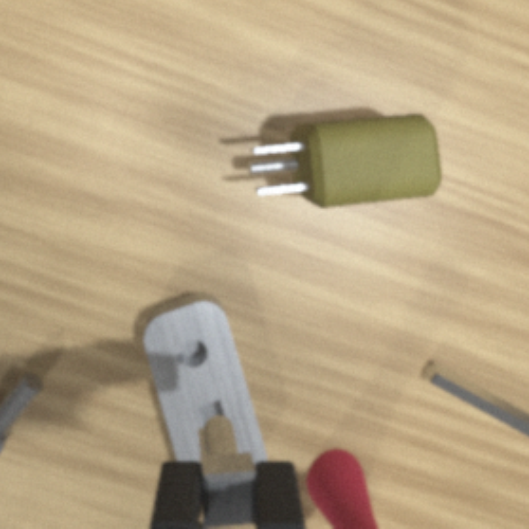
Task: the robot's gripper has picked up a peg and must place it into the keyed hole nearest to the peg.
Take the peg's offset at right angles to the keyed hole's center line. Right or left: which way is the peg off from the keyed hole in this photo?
It's off to the right.

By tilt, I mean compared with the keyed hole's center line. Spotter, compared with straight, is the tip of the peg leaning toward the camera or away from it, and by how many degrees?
Toward the camera, 3°

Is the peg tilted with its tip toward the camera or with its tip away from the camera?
It's tilted 3° with its tip toward the camera.

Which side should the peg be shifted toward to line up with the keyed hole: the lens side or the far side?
the lens side

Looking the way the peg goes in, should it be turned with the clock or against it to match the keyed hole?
Against it

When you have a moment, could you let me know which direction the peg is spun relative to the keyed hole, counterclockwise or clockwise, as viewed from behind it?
Clockwise

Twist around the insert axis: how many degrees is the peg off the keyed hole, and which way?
17°, clockwise
